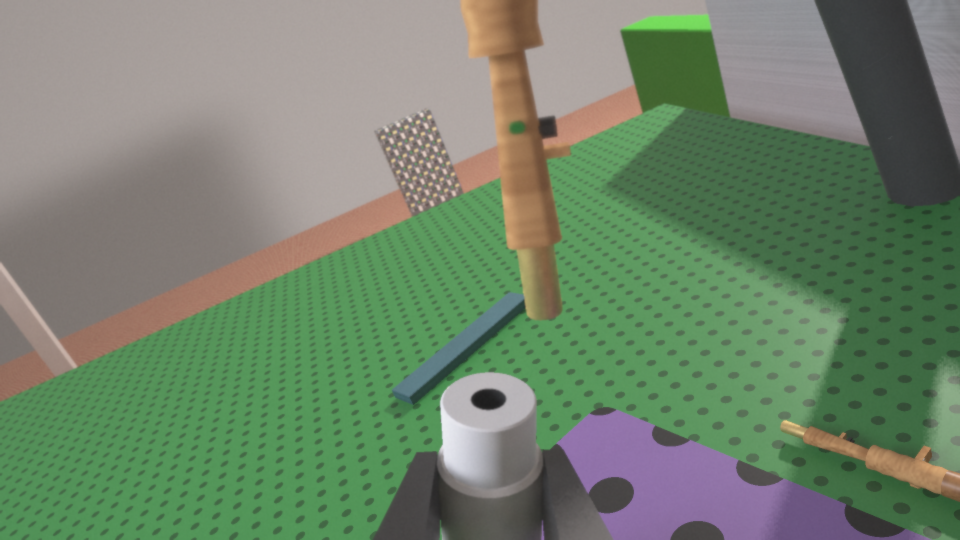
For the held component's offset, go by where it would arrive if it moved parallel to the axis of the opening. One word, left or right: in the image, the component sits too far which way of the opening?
right
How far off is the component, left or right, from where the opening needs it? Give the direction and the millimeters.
10 mm right
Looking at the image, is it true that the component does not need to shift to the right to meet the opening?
Yes
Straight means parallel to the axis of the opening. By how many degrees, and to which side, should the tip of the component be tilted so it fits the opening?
8° to the left
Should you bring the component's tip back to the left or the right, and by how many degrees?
The left, 8°
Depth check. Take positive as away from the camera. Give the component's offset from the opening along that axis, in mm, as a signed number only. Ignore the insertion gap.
-7
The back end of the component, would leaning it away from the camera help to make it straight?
No
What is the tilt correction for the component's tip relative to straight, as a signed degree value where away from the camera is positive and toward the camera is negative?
+5°
